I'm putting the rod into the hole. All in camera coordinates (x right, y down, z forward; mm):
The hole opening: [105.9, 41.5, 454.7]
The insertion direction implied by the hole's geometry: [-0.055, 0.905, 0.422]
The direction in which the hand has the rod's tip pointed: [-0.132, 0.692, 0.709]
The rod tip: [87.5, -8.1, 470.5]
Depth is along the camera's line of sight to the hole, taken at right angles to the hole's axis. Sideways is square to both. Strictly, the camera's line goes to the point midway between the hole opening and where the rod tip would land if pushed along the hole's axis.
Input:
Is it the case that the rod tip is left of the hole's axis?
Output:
Yes
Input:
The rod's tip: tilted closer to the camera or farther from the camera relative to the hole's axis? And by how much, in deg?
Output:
Farther, 18.9°
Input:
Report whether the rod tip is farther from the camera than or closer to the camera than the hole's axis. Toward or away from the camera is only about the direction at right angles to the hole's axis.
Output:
Farther
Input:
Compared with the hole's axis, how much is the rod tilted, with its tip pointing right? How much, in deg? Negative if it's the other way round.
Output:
-9.6
